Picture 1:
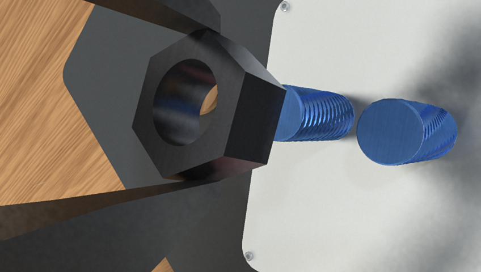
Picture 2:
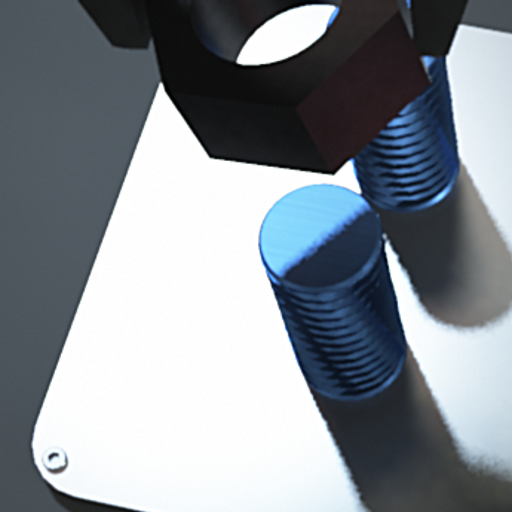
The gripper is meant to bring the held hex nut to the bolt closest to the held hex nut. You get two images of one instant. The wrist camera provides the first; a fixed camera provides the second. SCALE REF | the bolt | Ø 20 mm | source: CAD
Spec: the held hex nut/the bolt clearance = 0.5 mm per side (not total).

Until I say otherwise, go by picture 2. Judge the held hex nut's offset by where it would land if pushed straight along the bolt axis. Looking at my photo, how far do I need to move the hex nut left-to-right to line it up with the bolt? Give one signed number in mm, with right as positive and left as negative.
-4 mm

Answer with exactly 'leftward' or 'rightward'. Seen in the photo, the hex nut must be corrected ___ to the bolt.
leftward

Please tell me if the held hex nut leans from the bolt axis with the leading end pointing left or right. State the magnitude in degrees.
right, 9°

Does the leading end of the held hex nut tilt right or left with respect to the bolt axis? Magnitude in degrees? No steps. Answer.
right, 9°

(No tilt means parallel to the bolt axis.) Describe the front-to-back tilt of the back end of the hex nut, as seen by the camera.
Leaning away from the camera

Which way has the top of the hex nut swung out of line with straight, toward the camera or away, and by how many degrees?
Away from the camera, 3°

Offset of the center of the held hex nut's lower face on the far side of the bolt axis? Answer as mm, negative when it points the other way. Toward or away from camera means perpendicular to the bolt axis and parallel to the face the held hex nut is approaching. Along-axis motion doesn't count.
+6

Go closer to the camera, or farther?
Closer.
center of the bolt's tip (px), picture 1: (276,112)
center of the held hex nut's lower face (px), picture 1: (228,116)
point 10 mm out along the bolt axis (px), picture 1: (259,111)
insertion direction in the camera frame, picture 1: [0.61, -0.01, 0.79]
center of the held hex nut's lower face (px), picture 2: (306,69)
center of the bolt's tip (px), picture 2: (319,235)
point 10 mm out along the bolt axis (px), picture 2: (309,202)
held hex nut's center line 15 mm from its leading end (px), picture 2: (271,4)
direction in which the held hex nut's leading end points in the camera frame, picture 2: [0.19, 0.39, 0.90]
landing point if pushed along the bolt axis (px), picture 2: (338,195)
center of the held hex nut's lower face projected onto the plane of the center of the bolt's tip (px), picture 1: (295,119)

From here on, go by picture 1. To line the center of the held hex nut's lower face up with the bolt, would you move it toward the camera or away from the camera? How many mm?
away, 7 mm

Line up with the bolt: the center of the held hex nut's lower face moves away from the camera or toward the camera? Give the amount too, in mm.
away, 7 mm
